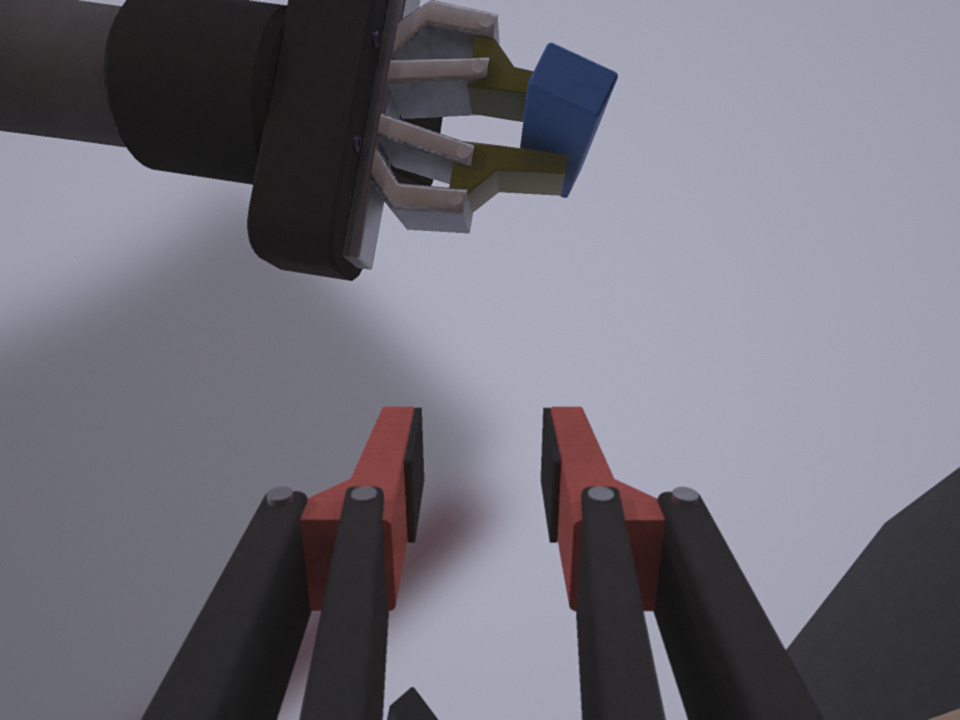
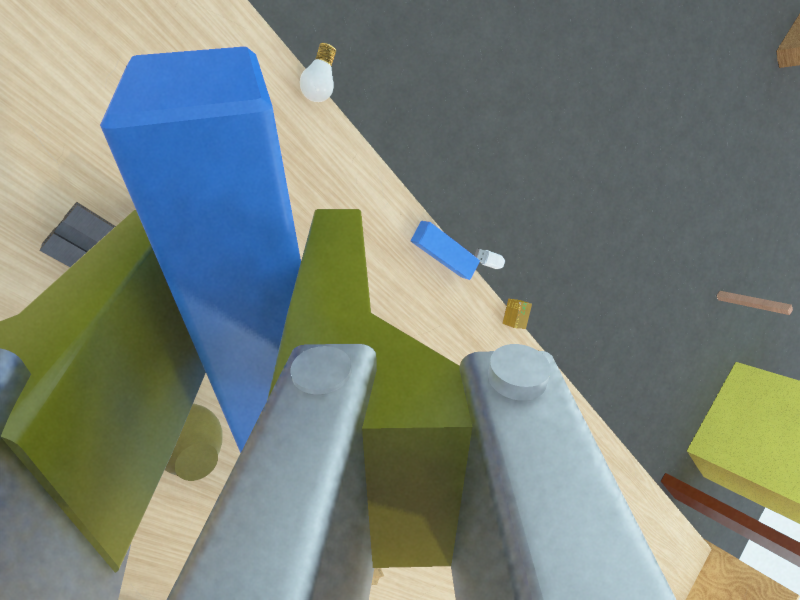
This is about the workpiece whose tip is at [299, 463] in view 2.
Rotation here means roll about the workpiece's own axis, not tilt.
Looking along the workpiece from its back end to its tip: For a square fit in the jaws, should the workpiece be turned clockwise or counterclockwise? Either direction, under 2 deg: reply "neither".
clockwise
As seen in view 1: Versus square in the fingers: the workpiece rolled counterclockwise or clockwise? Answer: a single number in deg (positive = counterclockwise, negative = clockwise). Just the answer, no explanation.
-16
